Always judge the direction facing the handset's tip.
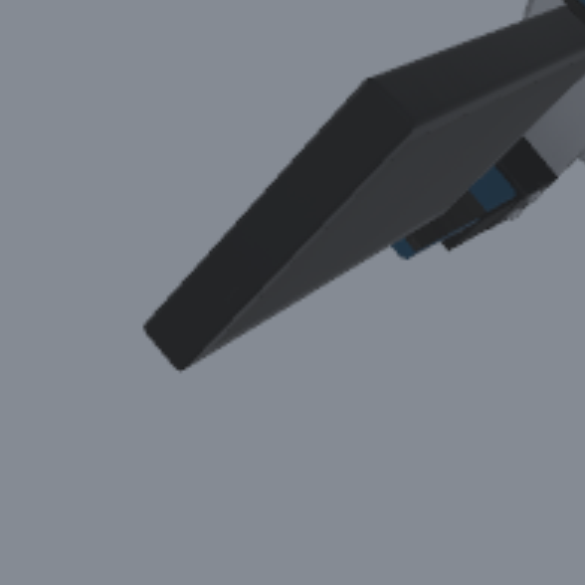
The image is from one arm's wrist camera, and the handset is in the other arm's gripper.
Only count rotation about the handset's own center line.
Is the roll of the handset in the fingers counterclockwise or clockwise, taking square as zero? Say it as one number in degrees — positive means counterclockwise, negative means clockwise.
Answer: 2.4
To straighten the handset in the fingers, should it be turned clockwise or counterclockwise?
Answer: clockwise
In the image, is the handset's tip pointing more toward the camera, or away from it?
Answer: toward
